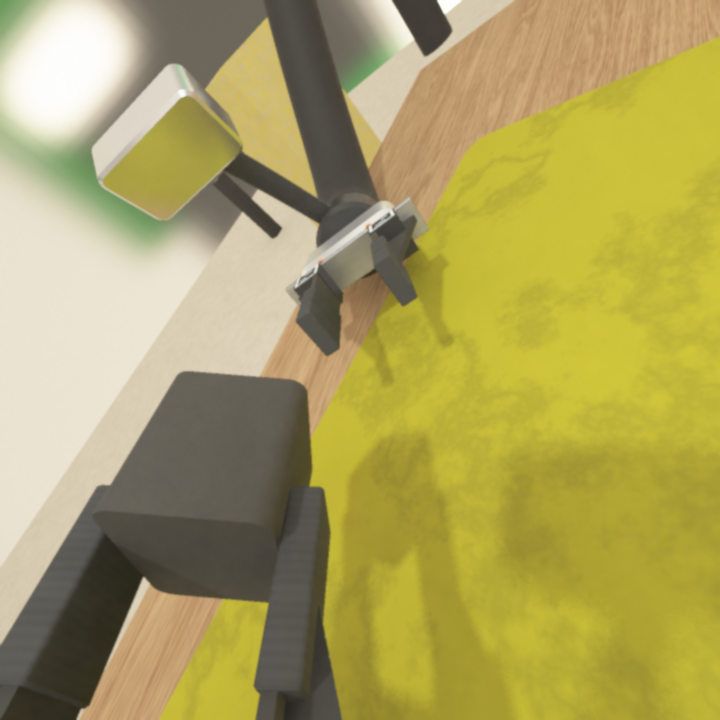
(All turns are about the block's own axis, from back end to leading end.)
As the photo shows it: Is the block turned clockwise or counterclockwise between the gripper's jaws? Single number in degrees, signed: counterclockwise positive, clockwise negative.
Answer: -4
